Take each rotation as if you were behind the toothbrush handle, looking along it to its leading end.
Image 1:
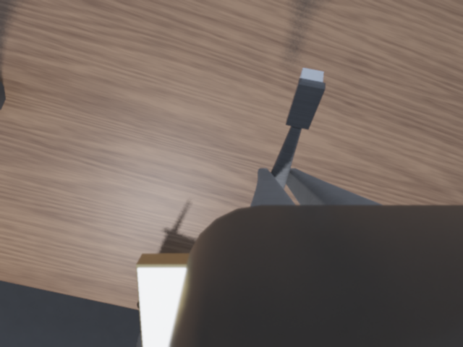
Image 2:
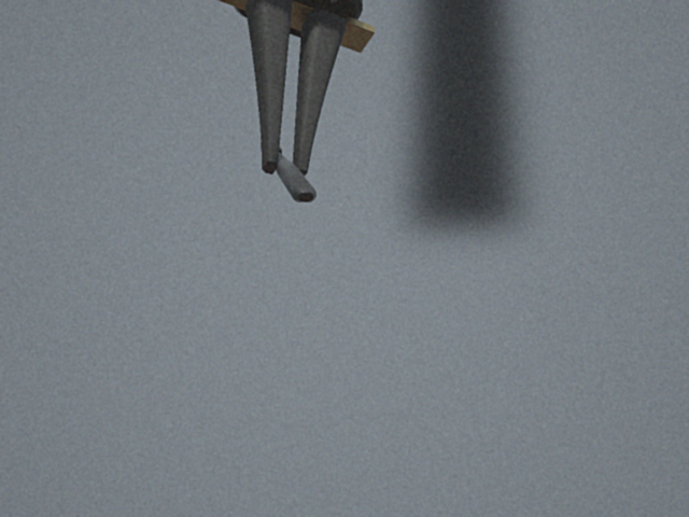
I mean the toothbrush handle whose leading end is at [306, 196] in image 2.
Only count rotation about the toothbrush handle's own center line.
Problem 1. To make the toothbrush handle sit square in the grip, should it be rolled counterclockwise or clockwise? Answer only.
counterclockwise
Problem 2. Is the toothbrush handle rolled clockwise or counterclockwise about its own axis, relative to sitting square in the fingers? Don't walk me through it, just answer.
clockwise
